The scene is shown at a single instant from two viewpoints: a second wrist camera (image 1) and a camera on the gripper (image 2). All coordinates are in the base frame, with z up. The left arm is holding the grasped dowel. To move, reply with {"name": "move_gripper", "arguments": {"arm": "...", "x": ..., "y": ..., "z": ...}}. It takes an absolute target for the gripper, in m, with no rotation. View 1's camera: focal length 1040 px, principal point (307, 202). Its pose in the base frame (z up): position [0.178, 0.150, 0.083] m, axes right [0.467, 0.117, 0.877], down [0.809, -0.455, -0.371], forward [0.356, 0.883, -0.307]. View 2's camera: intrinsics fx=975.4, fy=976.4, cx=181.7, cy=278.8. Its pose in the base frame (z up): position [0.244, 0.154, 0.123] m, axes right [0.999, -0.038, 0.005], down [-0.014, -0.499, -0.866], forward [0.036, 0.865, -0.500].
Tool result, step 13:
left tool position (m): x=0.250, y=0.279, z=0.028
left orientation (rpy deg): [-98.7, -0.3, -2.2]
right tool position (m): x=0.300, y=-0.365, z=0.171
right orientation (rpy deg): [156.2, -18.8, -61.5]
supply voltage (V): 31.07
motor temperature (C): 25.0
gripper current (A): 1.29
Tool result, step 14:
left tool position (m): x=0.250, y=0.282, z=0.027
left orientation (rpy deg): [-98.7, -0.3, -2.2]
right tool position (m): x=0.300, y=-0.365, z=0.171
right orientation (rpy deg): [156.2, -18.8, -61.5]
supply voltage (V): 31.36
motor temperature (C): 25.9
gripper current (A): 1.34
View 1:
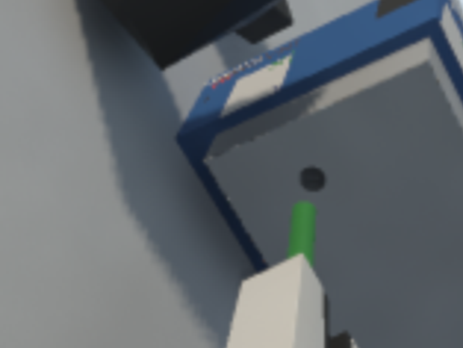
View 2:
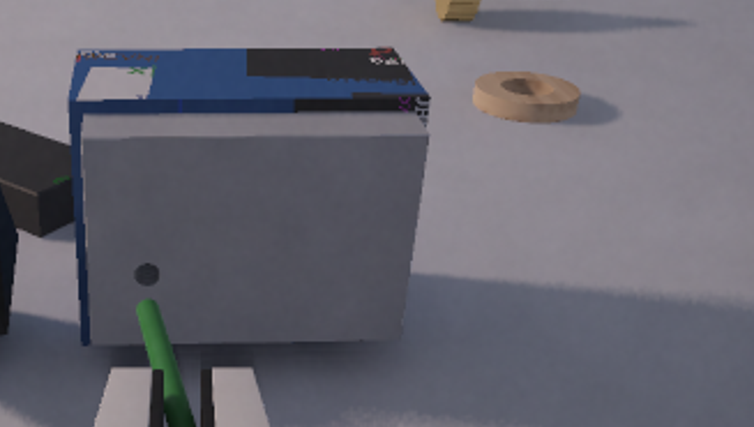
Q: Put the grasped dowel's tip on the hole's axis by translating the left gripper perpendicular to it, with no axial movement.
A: {"name": "move_gripper", "arguments": {"arm": "left", "x": 0.250, "y": 0.282, "z": 0.027}}
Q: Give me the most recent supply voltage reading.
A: 31.36 V
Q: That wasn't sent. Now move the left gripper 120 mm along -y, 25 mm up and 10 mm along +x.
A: {"name": "move_gripper", "arguments": {"arm": "left", "x": 0.260, "y": 0.162, "z": 0.052}}
